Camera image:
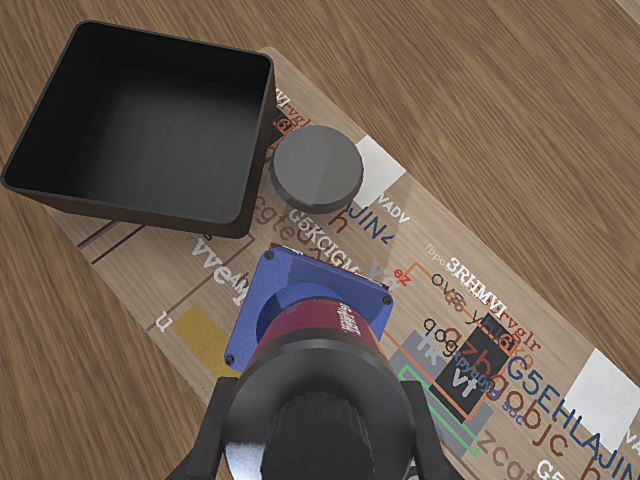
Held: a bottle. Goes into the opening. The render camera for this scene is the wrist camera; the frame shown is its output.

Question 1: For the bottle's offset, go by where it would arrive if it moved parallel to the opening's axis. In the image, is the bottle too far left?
No
